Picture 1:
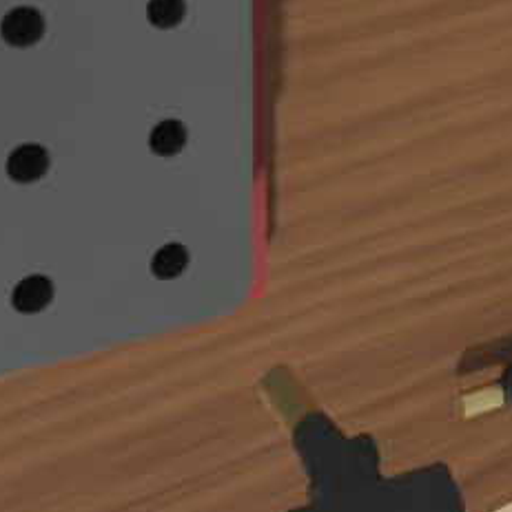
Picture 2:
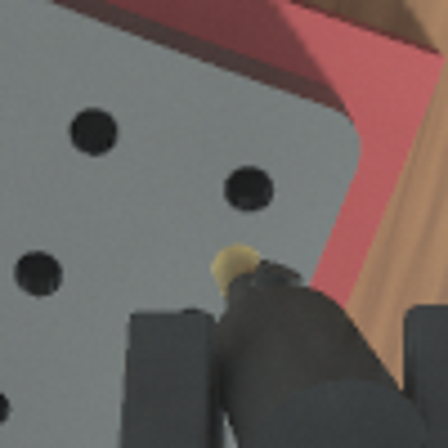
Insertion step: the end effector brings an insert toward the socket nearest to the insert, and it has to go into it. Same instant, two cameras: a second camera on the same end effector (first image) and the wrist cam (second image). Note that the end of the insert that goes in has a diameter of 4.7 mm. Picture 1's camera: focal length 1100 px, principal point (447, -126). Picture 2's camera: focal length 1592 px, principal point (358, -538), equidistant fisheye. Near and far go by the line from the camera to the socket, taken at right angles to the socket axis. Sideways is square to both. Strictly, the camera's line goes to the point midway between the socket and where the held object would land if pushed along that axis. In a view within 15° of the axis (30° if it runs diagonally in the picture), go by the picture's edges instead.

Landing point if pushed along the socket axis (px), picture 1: (179, 241)
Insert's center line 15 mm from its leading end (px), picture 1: (336, 469)
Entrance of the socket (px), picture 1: (170, 261)
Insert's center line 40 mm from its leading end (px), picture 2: (323, 427)
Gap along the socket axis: 37.6 mm
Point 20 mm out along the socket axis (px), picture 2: (254, 237)

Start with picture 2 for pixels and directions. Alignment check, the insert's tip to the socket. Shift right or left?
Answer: Right

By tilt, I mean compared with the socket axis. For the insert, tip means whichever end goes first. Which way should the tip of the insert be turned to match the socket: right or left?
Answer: Right

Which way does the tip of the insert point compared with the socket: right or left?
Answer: Left
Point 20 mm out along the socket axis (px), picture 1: (216, 329)

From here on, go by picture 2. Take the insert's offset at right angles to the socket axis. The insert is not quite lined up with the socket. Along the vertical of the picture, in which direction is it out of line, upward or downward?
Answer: Upward

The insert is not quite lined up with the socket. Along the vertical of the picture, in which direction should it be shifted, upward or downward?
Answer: Downward
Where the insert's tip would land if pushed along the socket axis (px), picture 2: (230, 171)
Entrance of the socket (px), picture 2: (248, 189)
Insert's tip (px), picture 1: (276, 380)
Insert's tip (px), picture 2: (237, 267)
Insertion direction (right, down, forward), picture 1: [-0.51, -0.15, 0.85]
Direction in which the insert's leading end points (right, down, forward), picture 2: [-0.22, 0.20, 0.96]
